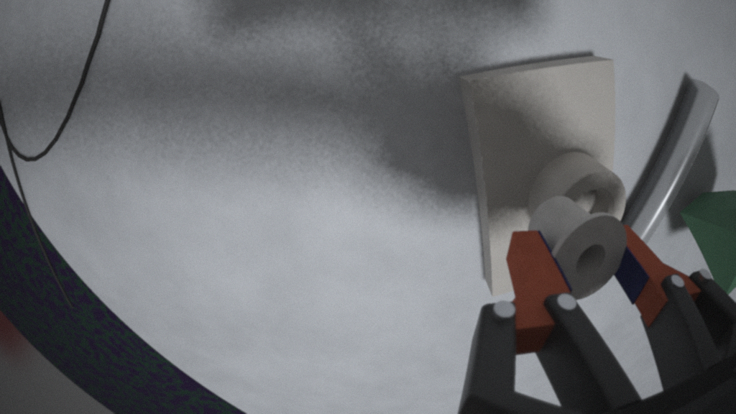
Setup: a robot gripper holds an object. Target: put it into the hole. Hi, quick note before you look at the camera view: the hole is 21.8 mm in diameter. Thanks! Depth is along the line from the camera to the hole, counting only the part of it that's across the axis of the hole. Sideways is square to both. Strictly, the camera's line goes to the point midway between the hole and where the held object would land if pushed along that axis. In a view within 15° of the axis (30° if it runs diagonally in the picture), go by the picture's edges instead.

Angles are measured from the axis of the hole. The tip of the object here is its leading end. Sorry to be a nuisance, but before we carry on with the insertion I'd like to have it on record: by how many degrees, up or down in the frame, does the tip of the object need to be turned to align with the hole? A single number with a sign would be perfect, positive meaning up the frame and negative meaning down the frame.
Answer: +4.9°
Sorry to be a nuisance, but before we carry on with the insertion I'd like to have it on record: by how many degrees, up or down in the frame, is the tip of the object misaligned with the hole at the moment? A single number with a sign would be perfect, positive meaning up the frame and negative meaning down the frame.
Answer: -4.9°
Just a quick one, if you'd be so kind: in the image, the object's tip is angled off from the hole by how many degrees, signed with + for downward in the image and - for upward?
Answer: +4.9°
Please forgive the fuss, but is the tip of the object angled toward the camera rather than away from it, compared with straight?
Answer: No
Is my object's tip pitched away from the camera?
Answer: Yes.
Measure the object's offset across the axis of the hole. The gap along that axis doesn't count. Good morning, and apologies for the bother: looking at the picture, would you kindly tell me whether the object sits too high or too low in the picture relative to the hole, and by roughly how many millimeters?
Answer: Too low, by 12 mm
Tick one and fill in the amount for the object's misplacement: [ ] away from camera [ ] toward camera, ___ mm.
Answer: Toward camera, 16 mm
